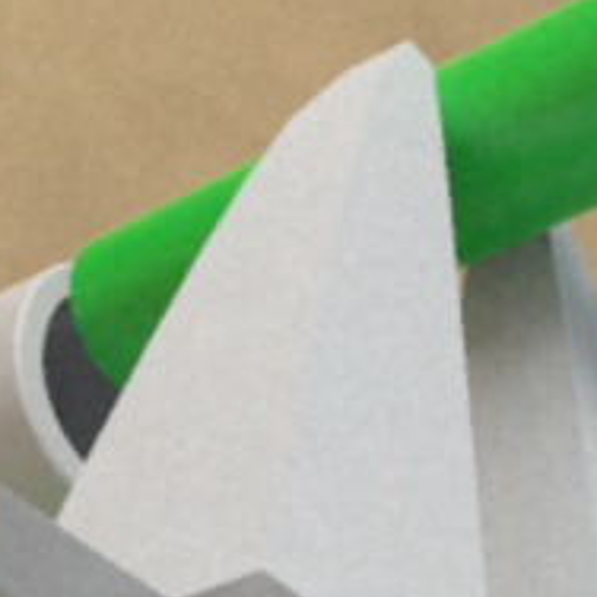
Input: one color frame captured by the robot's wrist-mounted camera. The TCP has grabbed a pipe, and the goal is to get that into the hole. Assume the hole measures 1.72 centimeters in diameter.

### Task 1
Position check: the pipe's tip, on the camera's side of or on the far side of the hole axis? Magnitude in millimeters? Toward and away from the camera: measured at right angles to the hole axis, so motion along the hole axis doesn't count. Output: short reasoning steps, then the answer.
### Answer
Tip at (131, 317), hole at (119, 389)
Gap along the axis ≈ 1.4 mm
Pushed straight in, it lands at (121, 322)
Its miss has a component of 29.4 px away from the camera
Scale that way ≈ 6.36 px/mm
Offset = 29.4 / 6.36 = 4.6 mm
Answer: Far side, 4.6 mm
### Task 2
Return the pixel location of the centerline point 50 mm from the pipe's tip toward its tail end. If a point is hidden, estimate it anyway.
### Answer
(569, 112)
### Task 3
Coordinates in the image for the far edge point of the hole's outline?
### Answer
(167, 366)
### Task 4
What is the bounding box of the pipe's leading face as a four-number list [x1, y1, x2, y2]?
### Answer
[69, 236, 189, 399]
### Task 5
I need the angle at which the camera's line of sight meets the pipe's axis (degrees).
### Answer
54°
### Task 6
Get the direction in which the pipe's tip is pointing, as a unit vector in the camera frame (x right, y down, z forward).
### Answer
[-0.82, 0.38, 0.43]
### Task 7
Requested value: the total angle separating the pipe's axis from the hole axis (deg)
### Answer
0°
